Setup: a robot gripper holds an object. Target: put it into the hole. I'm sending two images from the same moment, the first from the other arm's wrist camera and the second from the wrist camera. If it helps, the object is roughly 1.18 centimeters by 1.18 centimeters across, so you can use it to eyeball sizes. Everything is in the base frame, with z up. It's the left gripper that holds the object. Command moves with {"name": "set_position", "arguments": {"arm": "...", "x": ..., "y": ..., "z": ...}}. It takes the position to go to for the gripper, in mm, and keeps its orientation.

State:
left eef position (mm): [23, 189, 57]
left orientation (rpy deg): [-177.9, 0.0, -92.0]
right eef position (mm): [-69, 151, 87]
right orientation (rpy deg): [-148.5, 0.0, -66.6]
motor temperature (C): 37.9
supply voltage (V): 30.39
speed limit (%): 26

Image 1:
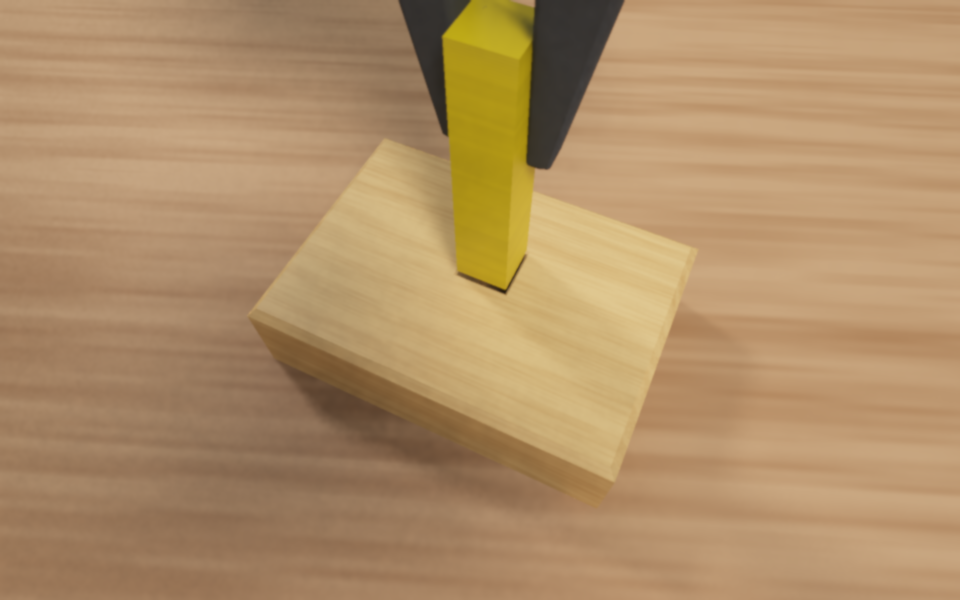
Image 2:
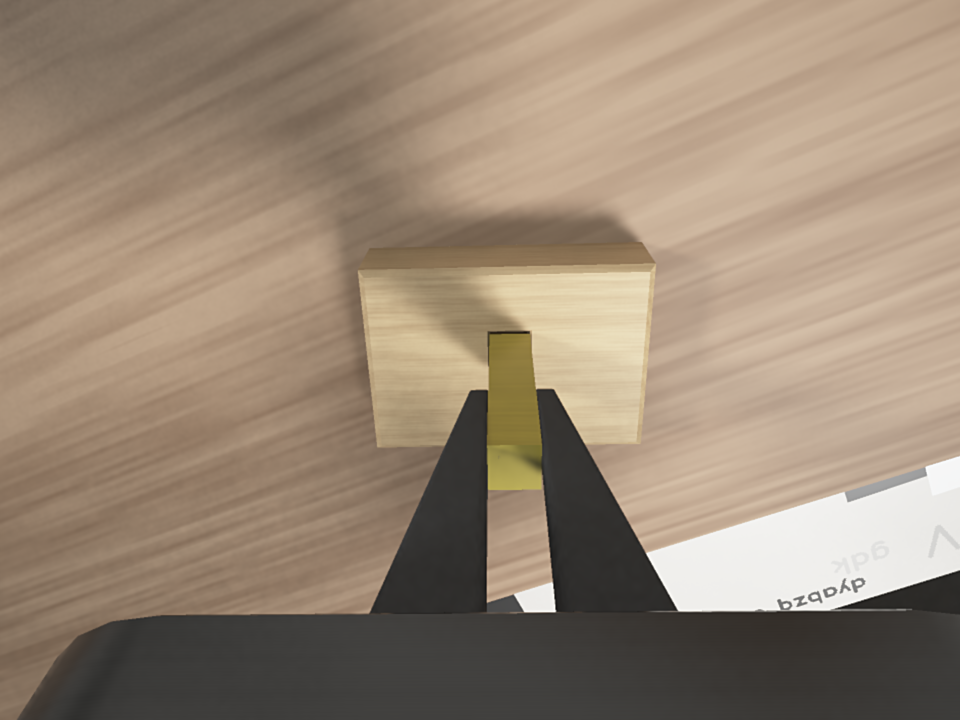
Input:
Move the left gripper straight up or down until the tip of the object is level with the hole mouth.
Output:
{"name": "set_position", "arguments": {"arm": "left", "x": 23, "y": 189, "z": 56}}

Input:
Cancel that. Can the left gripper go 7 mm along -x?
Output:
{"name": "set_position", "arguments": {"arm": "left", "x": 16, "y": 189, "z": 57}}
